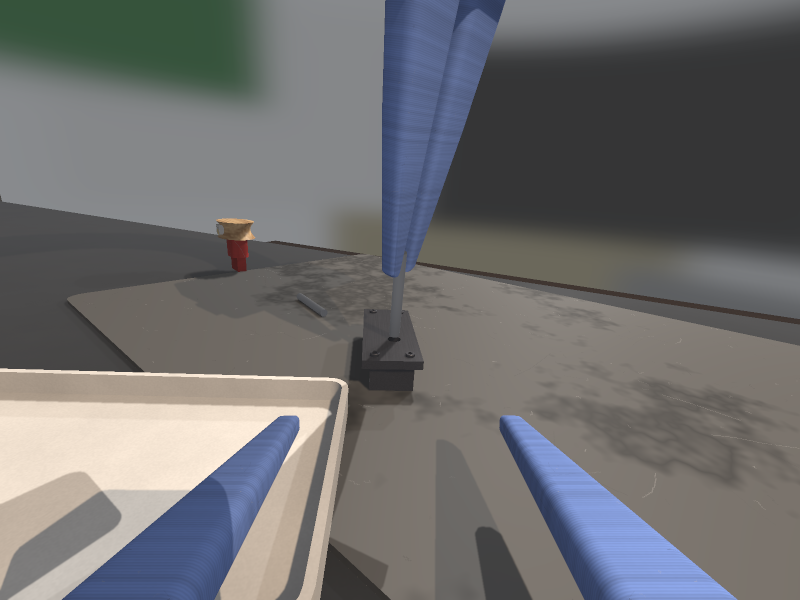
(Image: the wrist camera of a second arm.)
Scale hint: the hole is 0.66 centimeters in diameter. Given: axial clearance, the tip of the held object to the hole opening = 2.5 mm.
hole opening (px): (394, 339)
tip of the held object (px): (394, 334)
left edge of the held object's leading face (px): (389, 334)
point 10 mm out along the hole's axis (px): (395, 320)
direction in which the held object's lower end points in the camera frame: [-0.07, 0.83, 0.55]
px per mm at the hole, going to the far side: 0.8
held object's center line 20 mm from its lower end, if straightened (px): (396, 295)
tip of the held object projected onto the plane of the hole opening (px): (394, 339)
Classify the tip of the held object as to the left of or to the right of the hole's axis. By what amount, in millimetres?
0.0 mm
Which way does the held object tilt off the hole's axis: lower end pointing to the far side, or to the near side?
far side
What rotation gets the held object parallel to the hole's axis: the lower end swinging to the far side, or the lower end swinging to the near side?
near side
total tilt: 15 degrees
